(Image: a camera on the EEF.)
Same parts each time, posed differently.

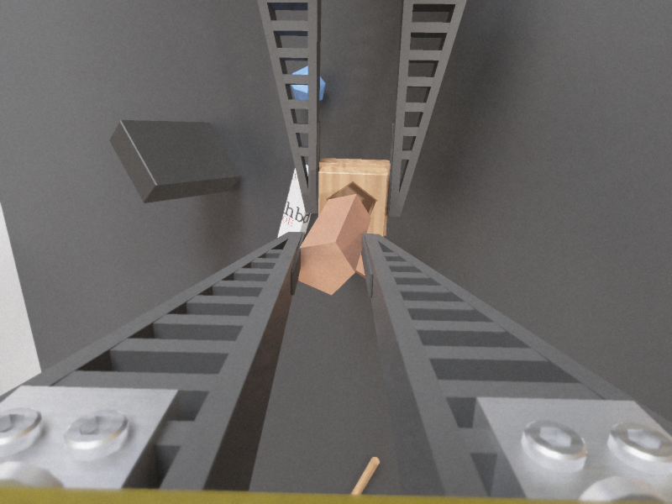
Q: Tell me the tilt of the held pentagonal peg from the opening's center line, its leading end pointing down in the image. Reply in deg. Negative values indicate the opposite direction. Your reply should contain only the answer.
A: -5.2

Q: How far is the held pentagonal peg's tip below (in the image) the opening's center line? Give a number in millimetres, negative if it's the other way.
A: -2.0
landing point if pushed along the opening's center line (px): x=349, y=203

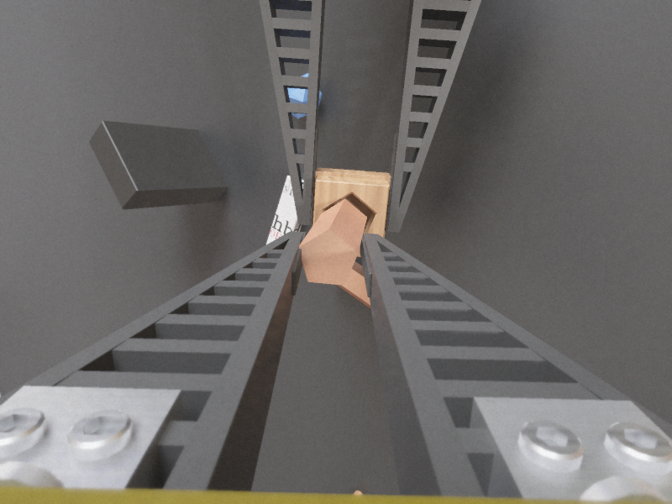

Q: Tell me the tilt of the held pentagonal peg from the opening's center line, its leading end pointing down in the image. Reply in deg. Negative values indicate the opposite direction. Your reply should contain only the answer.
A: -0.9

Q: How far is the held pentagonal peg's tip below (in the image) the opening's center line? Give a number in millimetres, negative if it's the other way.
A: -0.1
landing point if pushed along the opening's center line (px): x=344, y=220

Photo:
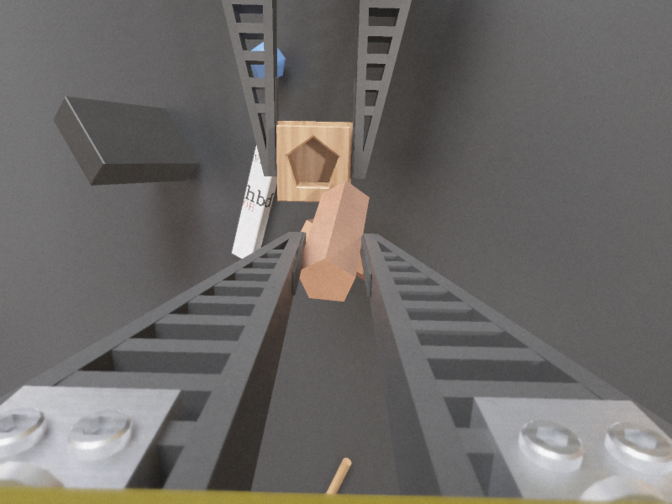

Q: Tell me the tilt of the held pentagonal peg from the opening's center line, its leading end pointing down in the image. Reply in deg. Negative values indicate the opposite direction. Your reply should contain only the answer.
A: -22.0

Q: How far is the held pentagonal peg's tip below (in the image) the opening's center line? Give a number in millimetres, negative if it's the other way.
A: 12.1
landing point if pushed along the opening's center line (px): x=344, y=196

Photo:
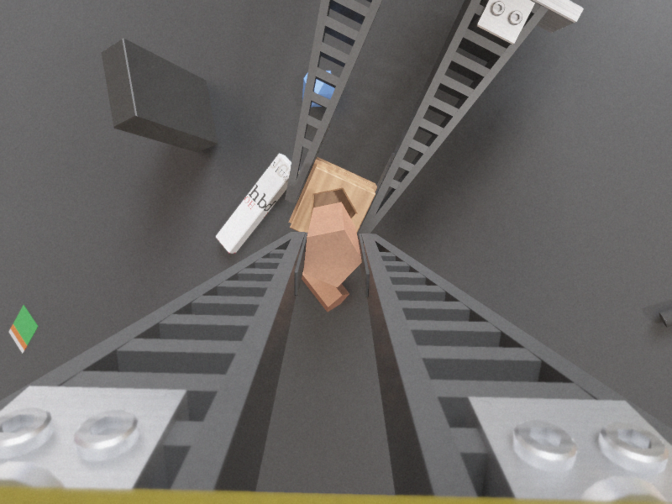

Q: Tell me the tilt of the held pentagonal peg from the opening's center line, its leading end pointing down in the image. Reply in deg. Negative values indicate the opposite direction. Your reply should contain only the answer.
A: 0.0

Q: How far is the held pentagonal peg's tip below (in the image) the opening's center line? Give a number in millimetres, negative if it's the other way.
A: -0.3
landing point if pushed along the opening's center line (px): x=332, y=210

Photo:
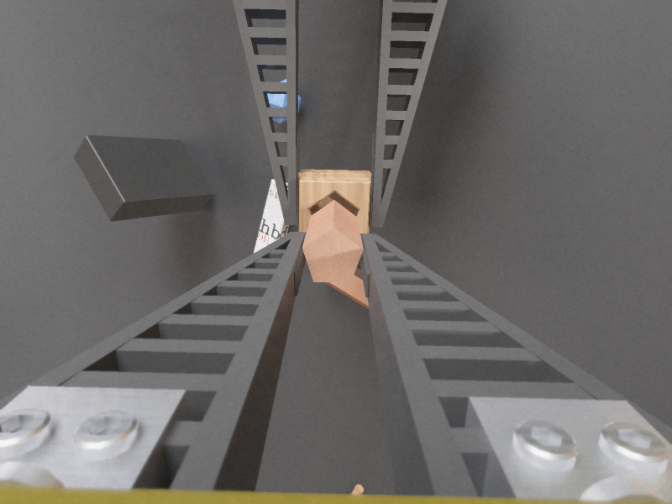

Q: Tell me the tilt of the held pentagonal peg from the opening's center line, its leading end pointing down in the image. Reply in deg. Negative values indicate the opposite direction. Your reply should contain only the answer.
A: 0.0

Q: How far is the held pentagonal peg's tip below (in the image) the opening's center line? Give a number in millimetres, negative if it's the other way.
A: 0.0
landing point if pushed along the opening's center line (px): x=333, y=217

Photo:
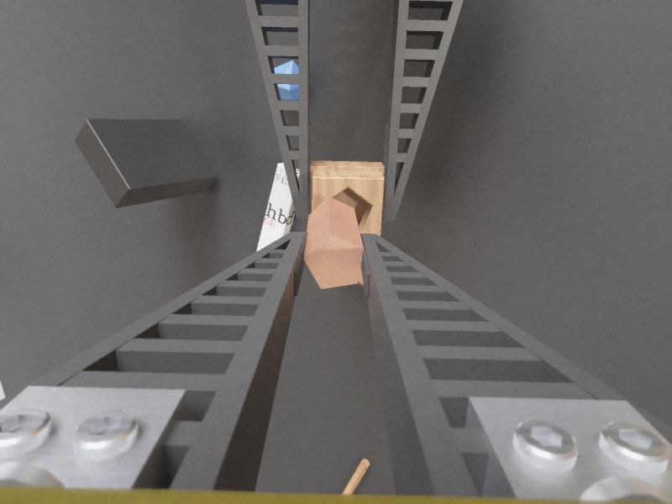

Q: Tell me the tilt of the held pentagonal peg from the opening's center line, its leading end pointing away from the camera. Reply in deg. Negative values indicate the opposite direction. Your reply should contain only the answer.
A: 0.4

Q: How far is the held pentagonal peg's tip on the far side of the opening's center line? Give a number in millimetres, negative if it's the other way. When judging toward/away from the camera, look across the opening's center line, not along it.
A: -1.1
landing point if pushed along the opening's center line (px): x=332, y=212

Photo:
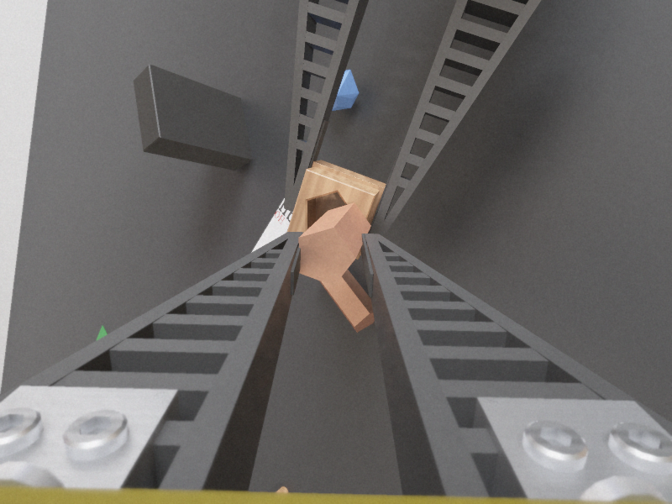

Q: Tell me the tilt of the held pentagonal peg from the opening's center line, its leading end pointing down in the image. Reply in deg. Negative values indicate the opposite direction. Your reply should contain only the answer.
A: -0.8

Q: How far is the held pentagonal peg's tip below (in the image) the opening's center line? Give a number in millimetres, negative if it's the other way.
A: 2.2
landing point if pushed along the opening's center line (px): x=347, y=224
